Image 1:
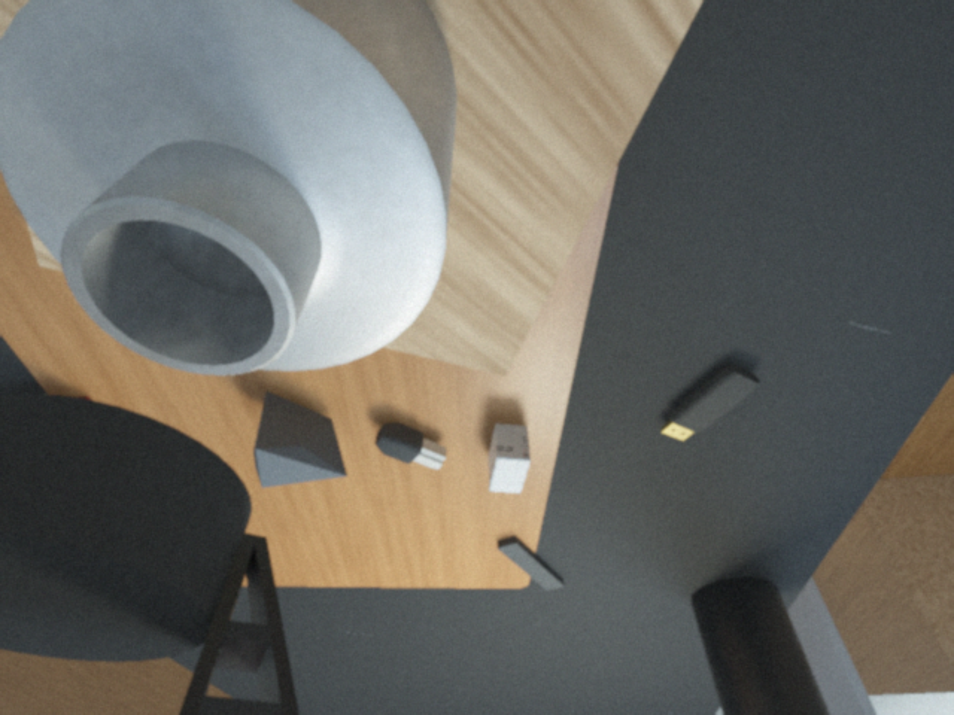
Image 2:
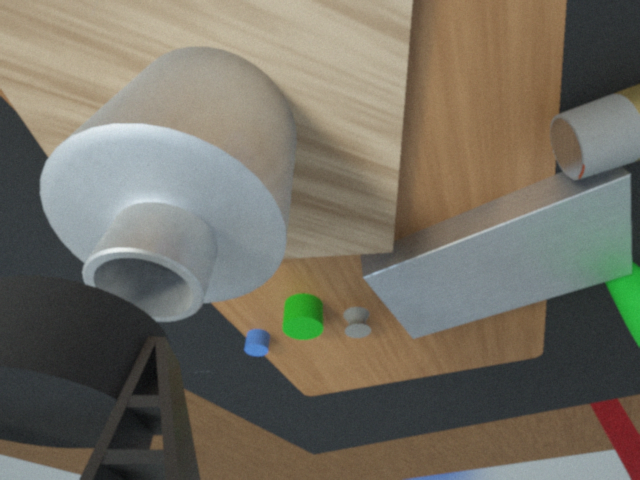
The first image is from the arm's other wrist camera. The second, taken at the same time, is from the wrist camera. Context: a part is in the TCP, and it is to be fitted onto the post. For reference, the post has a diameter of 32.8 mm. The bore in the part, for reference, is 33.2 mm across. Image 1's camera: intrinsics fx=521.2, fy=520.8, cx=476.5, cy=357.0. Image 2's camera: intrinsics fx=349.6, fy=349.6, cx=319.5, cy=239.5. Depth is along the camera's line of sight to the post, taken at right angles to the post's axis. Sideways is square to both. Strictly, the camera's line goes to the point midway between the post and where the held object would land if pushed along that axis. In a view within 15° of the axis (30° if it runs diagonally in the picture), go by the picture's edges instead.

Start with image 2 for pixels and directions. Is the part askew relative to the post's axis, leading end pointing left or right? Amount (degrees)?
0°
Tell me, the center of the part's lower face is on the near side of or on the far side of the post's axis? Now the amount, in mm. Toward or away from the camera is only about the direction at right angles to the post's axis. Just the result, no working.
11.8 mm to the near side
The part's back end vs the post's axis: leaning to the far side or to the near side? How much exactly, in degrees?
0°
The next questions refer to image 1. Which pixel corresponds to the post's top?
[182, 301]
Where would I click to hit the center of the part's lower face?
[110, 484]
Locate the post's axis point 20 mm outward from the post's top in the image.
[114, 400]
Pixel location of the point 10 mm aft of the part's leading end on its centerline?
[68, 555]
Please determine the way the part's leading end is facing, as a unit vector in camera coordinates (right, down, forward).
[0.00, -0.68, 0.73]
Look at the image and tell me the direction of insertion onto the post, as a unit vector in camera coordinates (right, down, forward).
[0.00, -0.68, 0.73]
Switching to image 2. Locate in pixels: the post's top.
[144, 290]
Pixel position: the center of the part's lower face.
[78, 333]
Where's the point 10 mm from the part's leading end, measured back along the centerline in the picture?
[51, 380]
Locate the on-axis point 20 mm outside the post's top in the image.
[114, 355]
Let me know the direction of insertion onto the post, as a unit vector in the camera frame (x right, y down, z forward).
[0.00, -0.68, 0.73]
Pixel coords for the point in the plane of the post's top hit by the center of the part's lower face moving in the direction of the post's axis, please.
[123, 254]
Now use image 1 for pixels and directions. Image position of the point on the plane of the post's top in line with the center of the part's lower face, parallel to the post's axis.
[181, 366]
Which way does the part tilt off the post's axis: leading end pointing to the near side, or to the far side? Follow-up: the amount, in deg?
0°
